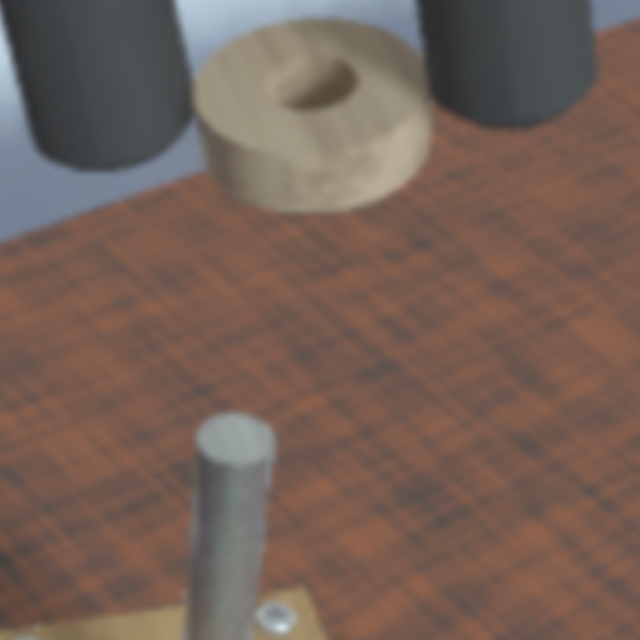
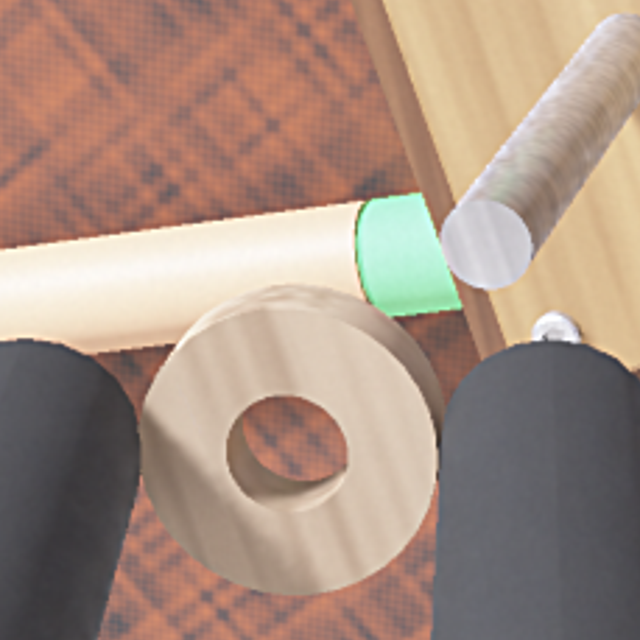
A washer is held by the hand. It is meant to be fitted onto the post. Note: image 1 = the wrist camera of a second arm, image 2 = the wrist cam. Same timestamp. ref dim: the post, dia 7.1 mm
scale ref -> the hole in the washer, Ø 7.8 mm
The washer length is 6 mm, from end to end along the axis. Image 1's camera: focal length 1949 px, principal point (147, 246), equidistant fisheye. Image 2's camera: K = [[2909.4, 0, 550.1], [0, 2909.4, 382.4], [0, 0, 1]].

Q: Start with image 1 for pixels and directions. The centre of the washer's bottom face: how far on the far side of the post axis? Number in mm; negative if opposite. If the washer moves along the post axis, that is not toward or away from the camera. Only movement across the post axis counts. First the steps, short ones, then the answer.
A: Image 1: leading end at (315, 142), post at (235, 439)
Image 2: leading end at (302, 424), post at (485, 244)
Let g be the gap along the axis, d the offset away from image 1's camera, and s the offset to the right in image 1
s ≈ 4.4 mm
In image 1 it looks 25.0 mm out along the axis: 0.76 g + 0.65 d - 0.01 s = 25.0
In image 2 it looks -2.8 mm across the axis (right is positive): 0.56 d - 0.83 s = -2.8
Solving: g = 31.7 mm, d = 1.5 mm
Answer: 1.5
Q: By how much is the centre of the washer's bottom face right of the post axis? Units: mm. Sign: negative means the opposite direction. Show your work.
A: Leading end at (315, 142), post at (235, 439)
Gap along the axis ≈ 31.7 mm
Pushed straight on, it lands at (284, 432)
Its miss has a component of 47.9 px right
Scale that way ≈ 10.82 px/mm
Offset = 47.9 / 10.82 = 4.4 mm
Answer: 4.4
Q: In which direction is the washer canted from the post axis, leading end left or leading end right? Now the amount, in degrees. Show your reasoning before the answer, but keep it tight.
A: Leading end at (315, 142)
10 mm back along its center line: (307, 43)
If it were straight, that would be at (326, 37)
The difference has a component of 18.3 px left
At about 12.46 px/mm, that's 18.3 / 12.46 = 1.5 mm
Its back end leans asin(1.5 / 10) = 9° that way, so its leading end points right
Answer: right, 9°
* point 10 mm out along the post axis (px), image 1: (243, 354)
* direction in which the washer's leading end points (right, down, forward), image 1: [0.12, 0.76, 0.64]
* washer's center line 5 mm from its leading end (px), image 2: (289, 448)
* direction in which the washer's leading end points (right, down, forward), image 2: [0.08, -0.30, 0.95]
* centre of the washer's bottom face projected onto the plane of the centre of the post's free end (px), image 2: (428, 260)
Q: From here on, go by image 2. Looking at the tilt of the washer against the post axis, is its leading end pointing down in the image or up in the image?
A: down
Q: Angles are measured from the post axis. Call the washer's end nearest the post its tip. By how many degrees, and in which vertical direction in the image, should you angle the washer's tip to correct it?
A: 5° up
